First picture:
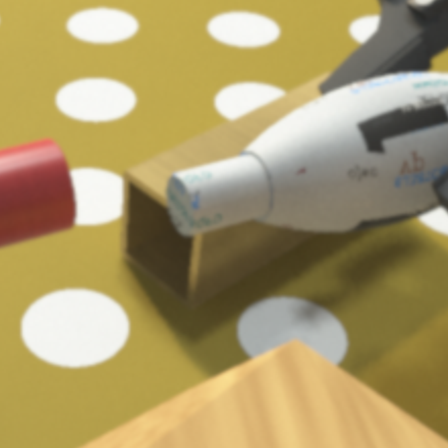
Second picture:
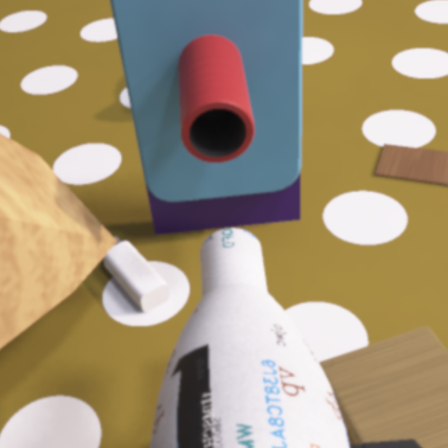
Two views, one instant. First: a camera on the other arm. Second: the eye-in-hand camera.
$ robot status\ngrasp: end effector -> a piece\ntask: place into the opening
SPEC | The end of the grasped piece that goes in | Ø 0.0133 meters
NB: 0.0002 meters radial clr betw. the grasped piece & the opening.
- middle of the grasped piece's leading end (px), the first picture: (179, 205)
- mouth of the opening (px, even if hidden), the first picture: (60, 184)
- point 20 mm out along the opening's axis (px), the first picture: (155, 159)
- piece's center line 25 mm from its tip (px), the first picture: (283, 178)
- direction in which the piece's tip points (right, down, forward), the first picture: [-0.92, 0.26, -0.27]
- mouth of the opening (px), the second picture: (217, 133)
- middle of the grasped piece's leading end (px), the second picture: (230, 249)
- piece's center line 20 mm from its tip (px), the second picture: (236, 318)
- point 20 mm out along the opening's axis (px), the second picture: (223, 184)
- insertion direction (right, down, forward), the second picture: [-0.04, -0.68, 0.74]
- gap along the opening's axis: 26.5 mm
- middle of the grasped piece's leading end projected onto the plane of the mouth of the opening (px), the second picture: (222, 178)
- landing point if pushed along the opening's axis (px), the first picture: (61, 237)
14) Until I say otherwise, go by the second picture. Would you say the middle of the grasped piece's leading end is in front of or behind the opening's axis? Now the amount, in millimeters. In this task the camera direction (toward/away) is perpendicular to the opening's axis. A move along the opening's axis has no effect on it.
13.1 mm behind
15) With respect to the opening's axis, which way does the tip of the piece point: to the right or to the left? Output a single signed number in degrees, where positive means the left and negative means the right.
-1
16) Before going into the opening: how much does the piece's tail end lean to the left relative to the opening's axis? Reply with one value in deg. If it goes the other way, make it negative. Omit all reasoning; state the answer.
1
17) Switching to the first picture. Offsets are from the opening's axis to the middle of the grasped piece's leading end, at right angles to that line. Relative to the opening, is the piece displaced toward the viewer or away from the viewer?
Away from the viewer
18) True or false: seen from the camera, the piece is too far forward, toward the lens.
False
